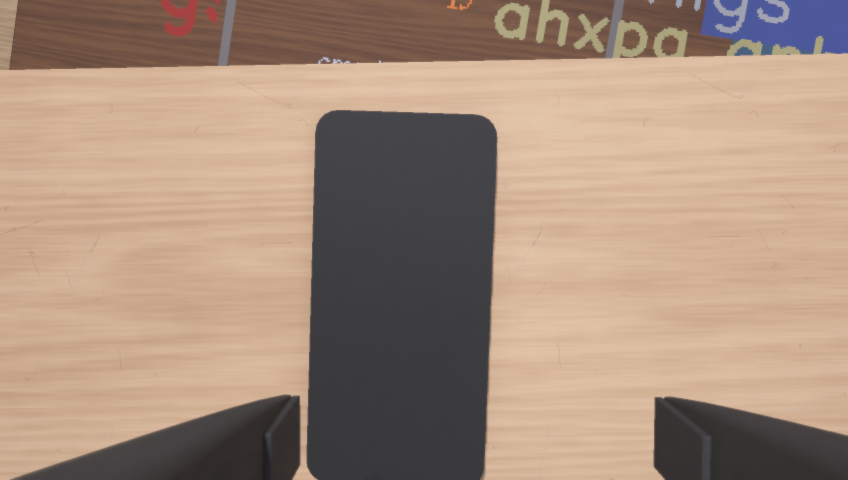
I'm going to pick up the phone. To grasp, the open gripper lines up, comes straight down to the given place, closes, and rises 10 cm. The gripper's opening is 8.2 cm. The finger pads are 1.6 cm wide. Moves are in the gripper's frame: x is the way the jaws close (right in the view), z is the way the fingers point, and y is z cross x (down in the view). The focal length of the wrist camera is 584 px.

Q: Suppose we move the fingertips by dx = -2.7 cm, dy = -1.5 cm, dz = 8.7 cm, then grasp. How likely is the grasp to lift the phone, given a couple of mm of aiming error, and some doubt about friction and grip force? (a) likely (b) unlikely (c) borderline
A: c

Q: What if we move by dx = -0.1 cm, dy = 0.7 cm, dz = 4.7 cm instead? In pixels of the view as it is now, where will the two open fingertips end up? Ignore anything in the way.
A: (332, 396) and (593, 397)

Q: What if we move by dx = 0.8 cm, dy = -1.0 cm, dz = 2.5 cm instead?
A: (350, 361) and (650, 363)

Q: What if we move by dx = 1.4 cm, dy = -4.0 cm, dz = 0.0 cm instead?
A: (361, 257) and (719, 258)

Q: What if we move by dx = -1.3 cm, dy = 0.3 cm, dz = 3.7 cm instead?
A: (284, 392) and (559, 394)

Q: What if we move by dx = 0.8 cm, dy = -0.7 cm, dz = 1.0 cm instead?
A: (341, 387) and (671, 388)

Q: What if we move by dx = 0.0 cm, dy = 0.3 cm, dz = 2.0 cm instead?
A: (318, 412) and (624, 414)

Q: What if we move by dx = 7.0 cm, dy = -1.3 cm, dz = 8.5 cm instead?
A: (537, 314) and (757, 315)
